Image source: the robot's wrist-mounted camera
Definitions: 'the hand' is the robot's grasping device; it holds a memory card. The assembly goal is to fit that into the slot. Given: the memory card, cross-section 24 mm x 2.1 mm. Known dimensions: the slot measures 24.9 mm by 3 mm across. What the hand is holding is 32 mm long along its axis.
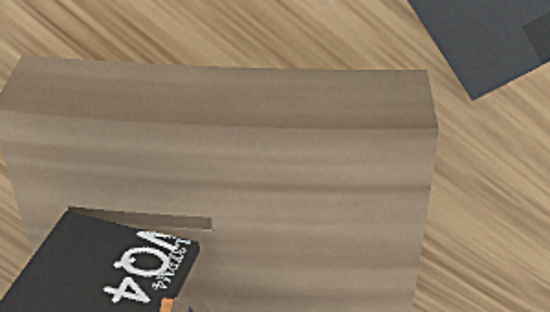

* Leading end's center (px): [131, 230]
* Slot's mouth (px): [138, 219]
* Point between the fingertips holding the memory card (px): [77, 300]
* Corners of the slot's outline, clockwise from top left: [66, 206], [210, 218], [211, 230], [69, 218]
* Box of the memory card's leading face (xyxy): [66, 209, 200, 250]
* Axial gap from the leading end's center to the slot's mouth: 4.1 mm
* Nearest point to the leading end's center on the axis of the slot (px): [134, 236]
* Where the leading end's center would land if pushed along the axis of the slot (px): [135, 213]
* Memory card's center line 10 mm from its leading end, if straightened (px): [119, 275]

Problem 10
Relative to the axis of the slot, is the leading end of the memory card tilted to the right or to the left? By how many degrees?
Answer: 13° right

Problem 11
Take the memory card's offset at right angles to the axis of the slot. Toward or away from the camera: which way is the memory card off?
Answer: Toward the camera

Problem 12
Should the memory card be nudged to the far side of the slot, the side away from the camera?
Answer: Yes
